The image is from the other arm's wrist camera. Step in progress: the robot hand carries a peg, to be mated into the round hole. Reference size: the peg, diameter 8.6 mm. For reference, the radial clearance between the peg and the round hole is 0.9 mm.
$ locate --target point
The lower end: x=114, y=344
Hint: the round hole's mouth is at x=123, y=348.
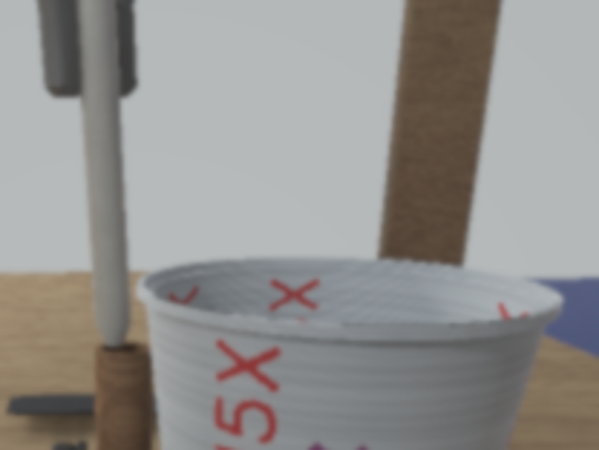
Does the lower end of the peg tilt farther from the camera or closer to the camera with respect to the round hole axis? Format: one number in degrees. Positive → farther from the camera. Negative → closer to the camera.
-0.5

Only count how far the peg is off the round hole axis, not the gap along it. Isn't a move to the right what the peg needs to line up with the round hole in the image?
Yes

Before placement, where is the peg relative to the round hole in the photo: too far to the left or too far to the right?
It's too far to the left.

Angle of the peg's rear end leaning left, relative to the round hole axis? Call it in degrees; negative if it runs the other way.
+2.8

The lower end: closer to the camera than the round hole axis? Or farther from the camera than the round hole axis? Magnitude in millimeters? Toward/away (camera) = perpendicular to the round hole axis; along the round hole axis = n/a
Hard to tell from this view: probably between 3.0 mm closer and 9.0 mm farther. I'd look again from closer, or from another side.

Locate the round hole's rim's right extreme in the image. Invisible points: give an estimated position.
x=145, y=348

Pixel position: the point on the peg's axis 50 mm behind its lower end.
x=101, y=117

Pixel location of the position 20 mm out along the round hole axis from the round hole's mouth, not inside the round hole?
x=123, y=261

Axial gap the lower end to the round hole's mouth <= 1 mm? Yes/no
Yes

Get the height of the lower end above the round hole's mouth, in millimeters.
0.3 mm

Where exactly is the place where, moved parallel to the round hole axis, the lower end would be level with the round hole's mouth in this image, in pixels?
x=114, y=345
